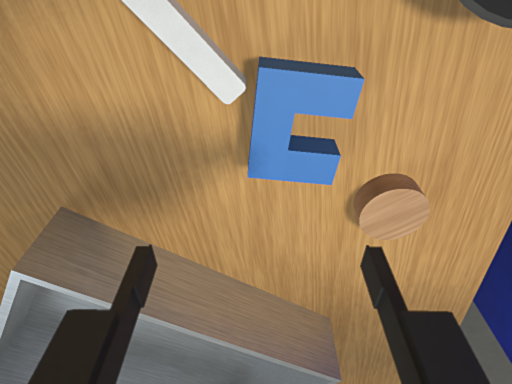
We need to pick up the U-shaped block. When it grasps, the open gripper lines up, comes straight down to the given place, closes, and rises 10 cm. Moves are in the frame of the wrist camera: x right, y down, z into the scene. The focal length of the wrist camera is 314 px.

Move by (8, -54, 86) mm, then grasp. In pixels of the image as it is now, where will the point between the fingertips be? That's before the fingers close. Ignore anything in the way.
(270, 145)

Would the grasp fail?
Yes.

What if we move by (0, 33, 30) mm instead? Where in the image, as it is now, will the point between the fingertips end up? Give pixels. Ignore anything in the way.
(258, 313)

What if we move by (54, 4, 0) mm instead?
(401, 267)

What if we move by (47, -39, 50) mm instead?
(344, 163)

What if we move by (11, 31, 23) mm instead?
(282, 314)

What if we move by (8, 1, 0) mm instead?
(279, 257)

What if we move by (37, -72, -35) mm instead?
(401, 7)

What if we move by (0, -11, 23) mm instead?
(258, 220)

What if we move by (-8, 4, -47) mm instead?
(222, 316)
